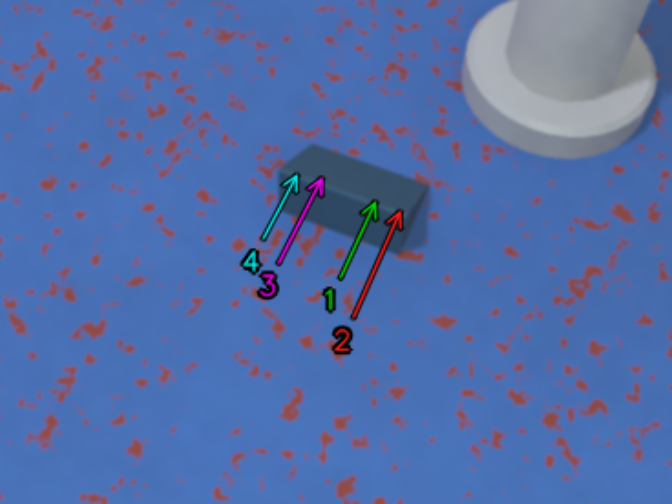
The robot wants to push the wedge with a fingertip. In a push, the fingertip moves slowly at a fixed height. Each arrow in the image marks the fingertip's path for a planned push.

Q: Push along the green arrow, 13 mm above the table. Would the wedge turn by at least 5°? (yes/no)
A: yes

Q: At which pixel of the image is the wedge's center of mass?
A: (351, 195)

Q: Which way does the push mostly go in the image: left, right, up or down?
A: up
